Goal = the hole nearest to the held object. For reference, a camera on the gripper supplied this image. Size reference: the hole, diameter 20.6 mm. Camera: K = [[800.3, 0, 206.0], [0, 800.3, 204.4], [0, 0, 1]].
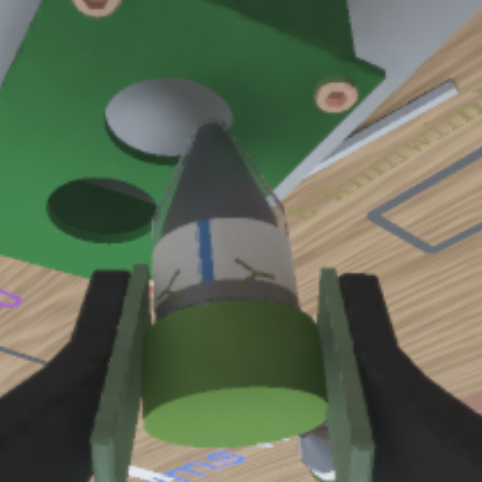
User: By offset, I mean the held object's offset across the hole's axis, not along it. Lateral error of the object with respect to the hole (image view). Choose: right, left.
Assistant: Right
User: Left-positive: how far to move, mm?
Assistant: 6.6 mm
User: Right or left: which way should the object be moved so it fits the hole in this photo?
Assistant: left
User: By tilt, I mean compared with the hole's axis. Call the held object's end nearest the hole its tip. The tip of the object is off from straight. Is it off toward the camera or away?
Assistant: toward
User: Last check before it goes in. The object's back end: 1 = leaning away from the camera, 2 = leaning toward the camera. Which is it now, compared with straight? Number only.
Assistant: 1
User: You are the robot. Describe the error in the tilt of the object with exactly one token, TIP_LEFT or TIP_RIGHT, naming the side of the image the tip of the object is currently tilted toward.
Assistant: TIP_LEFT
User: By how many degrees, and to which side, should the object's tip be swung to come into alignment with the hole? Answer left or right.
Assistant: 4.0 degrees, right
